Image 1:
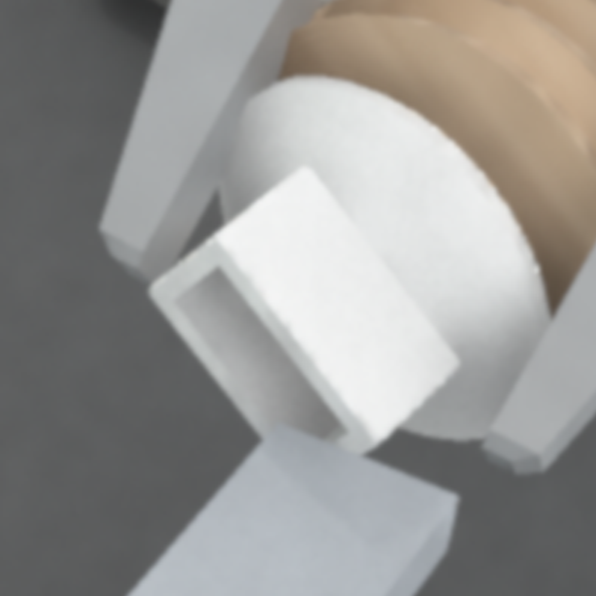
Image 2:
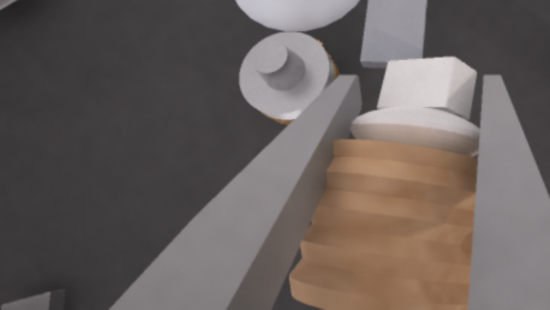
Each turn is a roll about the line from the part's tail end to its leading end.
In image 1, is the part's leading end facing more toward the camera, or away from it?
toward
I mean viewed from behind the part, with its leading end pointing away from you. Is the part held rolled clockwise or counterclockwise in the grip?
counterclockwise
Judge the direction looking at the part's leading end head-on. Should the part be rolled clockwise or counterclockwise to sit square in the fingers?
counterclockwise
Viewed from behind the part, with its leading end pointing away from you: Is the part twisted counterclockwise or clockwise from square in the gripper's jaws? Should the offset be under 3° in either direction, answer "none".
counterclockwise
